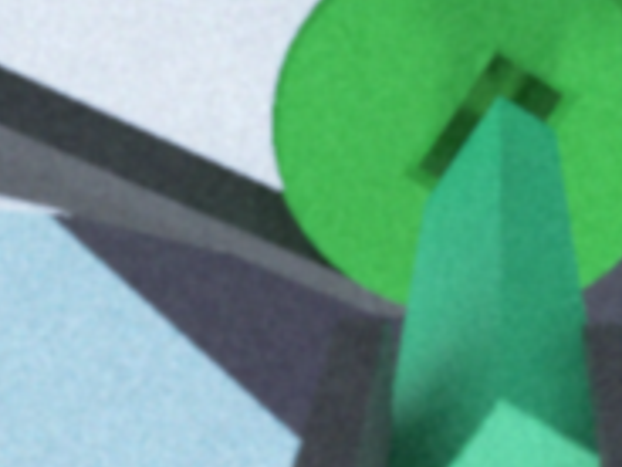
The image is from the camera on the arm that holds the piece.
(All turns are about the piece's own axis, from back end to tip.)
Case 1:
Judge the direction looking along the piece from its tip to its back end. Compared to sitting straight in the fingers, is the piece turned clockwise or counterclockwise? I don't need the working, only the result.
Counterclockwise

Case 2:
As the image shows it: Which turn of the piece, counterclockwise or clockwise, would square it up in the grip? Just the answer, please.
Counterclockwise
